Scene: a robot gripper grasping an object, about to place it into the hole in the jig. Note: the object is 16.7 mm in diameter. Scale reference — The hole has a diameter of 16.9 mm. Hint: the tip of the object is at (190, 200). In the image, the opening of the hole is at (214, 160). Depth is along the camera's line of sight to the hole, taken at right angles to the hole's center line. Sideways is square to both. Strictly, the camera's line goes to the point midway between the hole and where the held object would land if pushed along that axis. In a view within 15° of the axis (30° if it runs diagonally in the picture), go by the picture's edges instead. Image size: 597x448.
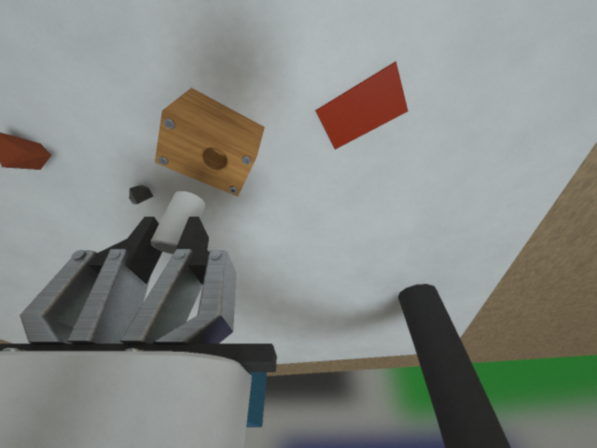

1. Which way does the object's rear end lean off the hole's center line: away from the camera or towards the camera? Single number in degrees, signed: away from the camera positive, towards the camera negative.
+17
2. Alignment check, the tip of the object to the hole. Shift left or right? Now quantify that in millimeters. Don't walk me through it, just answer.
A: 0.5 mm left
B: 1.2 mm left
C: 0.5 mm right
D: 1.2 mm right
D
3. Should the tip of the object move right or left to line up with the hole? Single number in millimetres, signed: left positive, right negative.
-1.2
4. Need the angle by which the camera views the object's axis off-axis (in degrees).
61
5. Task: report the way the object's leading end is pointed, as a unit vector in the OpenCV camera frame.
[0.12, -0.85, 0.51]
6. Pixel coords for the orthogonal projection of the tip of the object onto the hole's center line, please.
(192, 200)
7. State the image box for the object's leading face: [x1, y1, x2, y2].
[174, 191, 205, 209]
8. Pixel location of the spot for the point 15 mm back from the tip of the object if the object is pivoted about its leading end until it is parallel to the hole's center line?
(180, 218)
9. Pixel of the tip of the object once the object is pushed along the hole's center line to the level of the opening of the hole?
(212, 160)
